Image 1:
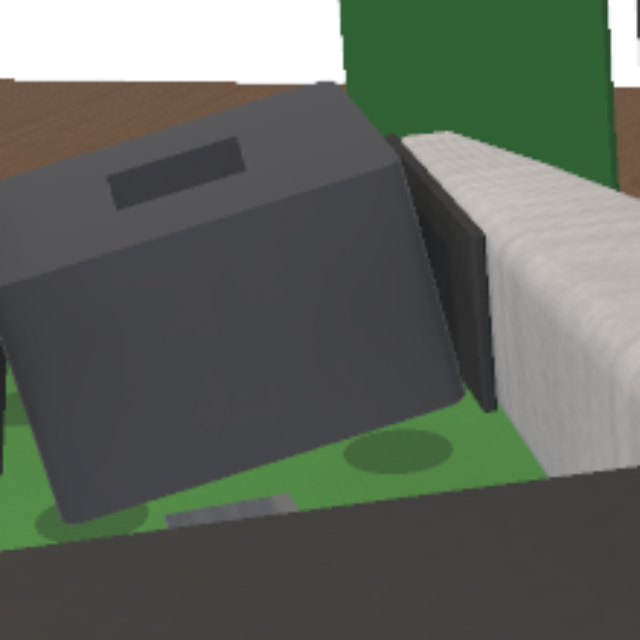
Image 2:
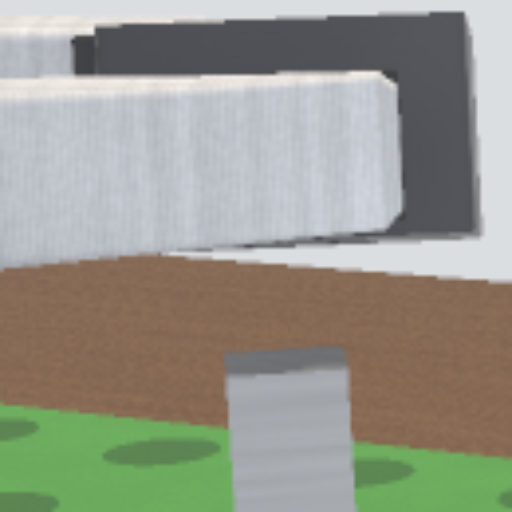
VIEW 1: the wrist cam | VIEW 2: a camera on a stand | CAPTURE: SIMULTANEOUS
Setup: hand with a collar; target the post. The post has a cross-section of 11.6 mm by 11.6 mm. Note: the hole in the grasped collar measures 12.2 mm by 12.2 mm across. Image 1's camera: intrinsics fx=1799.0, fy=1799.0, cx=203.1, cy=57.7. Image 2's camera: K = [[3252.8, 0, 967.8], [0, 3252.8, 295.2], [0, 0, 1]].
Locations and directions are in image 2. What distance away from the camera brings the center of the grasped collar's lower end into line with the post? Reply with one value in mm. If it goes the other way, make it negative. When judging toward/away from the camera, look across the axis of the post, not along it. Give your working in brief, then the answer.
Image 2: lower end at (304, 243), post at (285, 361)
Image 1: lower end at (242, 388), post at (239, 530)
Let g be the gap along the axis, d the offset away from image 2's camera, and s the offset to the right in image 2
s ≈ 2.5 mm
In image 2 it looks 11.4 mm out along the axis: 0.98 g + 0.2 d = 11.4
In image 1 it looks 1.5 mm across the axis (right is positive): -0.99 d - 0.14 s = 1.5
Solving: g = 12.0 mm, d = -1.9 mm
=> +1.9
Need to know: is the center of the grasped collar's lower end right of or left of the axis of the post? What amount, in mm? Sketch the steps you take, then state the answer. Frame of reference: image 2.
Lower end at (304, 243), post at (285, 361)
Gap along the axis ≈ 12.0 mm
Pushed straight on, it lands at (311, 363)
Its miss has a component of 26.1 px right
Scale that way ≈ 10.3 px/mm
Offset = 26.1 / 10.3 = 2.5 mm
=> 2.5 mm right
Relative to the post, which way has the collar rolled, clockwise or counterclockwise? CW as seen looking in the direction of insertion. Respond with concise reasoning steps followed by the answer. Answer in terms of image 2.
Across its lower end, its midline runs from (127, 251) to (479, 235)
Matched to the post, that would run from (125, 251) to (479, 235)
So it's rolled about 5° clockwise
=> clockwise
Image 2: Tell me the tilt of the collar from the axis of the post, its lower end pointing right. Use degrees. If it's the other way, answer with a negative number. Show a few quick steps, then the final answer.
Lower end at (304, 243)
20 mm back along its center line: (294, 40)
If it were straight, that would be at (292, 40)
The difference has a component of 2.0 px right
At about 10.45 px/mm, that's 2.0 / 10.45 = 0.2 mm
Its back end leans asin(0.2 / 20) = 1° that way, so its lower end points left
=> -1
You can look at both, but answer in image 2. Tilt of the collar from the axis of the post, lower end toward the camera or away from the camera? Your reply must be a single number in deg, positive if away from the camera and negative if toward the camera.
-11
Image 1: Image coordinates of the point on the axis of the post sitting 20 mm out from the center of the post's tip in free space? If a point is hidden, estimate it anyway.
(218, 315)
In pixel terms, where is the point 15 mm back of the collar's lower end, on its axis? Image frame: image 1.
(195, 233)
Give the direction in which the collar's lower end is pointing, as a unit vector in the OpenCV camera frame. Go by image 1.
[0.28, 0.94, 0.20]
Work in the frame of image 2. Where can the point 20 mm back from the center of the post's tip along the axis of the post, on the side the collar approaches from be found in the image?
(273, 161)
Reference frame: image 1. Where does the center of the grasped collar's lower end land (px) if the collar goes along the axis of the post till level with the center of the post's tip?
(255, 515)
